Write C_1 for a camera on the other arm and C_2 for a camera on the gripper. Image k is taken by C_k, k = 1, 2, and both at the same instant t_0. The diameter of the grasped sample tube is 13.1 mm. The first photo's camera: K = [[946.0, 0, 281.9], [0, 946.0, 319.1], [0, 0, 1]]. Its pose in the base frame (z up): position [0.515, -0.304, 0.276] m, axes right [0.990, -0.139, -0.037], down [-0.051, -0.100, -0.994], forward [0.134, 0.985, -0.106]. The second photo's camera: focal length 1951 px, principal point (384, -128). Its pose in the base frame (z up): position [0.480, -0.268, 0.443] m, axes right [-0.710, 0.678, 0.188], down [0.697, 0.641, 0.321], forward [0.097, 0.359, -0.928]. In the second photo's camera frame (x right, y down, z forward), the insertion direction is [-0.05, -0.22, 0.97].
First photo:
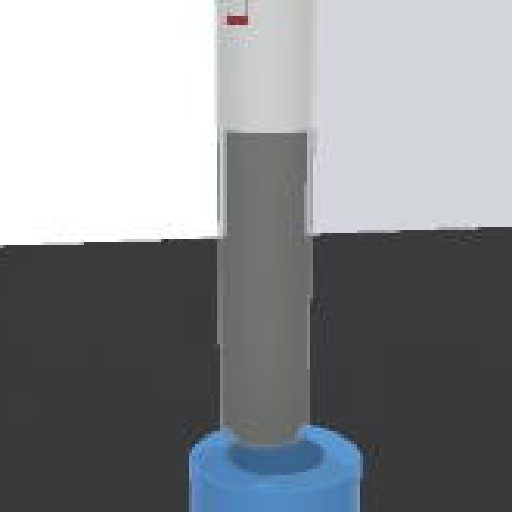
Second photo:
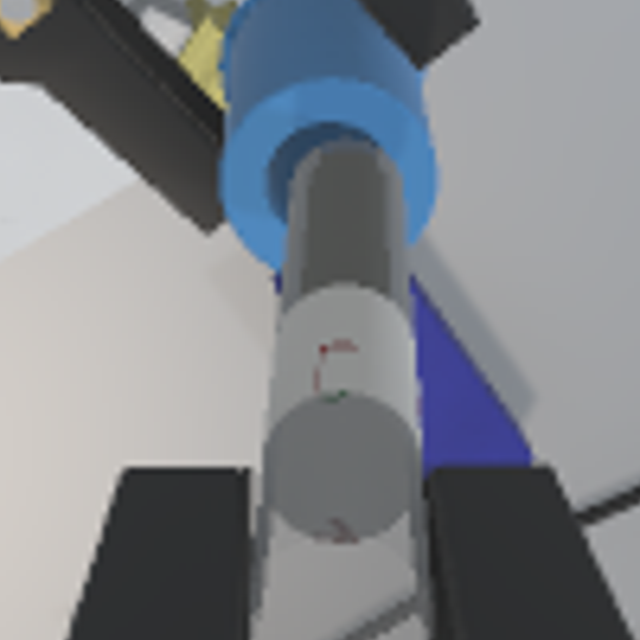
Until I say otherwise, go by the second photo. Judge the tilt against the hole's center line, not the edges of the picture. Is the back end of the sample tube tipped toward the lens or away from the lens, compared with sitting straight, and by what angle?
Toward the lens, 3°
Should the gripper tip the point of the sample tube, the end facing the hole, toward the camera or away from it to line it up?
Toward the camera
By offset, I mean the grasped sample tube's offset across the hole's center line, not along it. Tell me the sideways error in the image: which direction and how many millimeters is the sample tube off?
Right, 2.0 mm
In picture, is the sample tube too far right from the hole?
Yes
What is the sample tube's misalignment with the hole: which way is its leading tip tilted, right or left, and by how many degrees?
Right, 2 degrees
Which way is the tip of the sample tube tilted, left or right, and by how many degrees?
Right, 2 degrees
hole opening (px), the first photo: (275, 453)
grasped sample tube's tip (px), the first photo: (264, 433)
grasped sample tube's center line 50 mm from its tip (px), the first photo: (266, 91)
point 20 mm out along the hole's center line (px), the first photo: (277, 324)
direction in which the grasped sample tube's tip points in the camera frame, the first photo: [-0.01, 0.94, 0.33]
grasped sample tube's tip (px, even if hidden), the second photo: (347, 190)
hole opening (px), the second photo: (329, 182)
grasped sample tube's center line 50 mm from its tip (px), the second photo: (344, 373)
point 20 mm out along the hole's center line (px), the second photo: (333, 253)
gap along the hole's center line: 2.7 mm
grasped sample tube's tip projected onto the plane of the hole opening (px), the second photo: (346, 181)
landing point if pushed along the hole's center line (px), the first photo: (264, 450)
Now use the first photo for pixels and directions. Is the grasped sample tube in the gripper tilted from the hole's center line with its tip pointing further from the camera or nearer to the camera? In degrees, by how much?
further, 4°
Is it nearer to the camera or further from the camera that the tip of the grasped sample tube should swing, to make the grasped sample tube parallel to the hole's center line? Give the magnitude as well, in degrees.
nearer, 4°
